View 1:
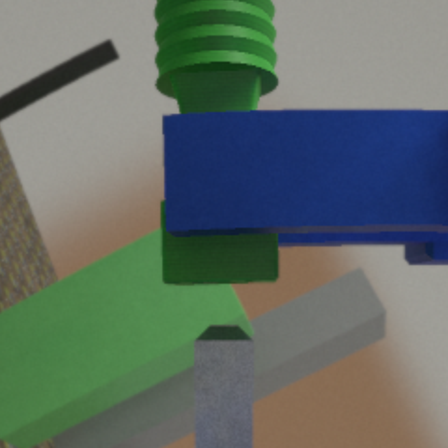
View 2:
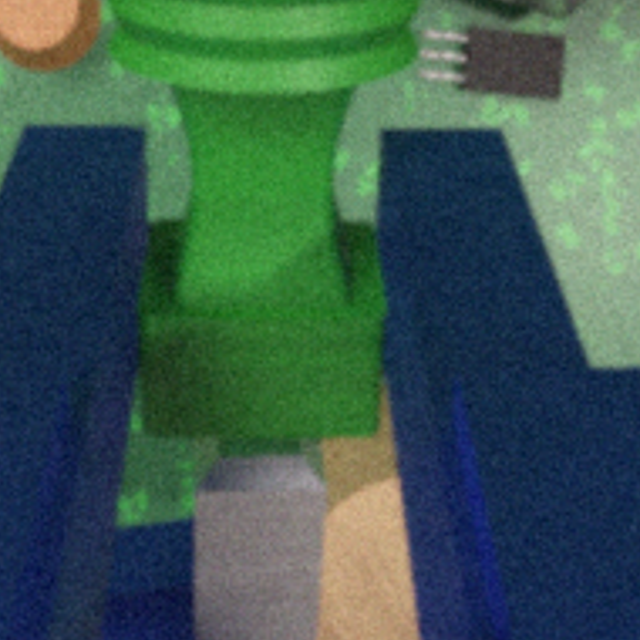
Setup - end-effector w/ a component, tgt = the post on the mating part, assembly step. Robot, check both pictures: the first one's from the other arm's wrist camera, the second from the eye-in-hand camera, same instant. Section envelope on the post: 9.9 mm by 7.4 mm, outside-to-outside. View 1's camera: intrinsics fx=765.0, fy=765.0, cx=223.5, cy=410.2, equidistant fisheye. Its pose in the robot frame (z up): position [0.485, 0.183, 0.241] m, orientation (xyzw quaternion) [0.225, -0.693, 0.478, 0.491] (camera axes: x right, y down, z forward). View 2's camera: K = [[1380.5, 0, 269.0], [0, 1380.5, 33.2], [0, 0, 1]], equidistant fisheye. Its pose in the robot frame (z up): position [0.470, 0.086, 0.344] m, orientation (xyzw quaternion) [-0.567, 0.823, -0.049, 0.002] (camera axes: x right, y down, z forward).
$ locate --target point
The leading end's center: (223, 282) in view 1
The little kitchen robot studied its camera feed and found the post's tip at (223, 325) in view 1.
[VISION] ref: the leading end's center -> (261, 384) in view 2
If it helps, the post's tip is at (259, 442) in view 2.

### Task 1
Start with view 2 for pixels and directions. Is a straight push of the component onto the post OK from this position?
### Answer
Not yet. Twist the component 3° counterclockwise, as seen from its tail end. Then push it straight on.
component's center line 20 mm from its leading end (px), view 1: (218, 133)
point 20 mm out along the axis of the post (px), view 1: (223, 173)
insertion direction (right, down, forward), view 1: [0.00, 0.99, 0.13]
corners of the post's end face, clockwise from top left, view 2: (218, 427), (299, 427), (302, 456), (219, 457)
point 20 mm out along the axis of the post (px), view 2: (266, 215)
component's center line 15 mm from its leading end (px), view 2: (262, 205)
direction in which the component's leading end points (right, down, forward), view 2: [-0.01, 0.94, 0.34]
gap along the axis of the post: 5.5 mm
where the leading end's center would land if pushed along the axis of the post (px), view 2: (259, 442)
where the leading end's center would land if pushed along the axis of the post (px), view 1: (223, 325)

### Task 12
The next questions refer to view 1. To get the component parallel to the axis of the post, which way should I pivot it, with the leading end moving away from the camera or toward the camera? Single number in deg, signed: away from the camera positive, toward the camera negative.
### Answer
-1

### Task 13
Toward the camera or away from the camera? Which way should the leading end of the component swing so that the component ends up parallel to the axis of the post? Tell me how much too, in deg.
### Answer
1° toward
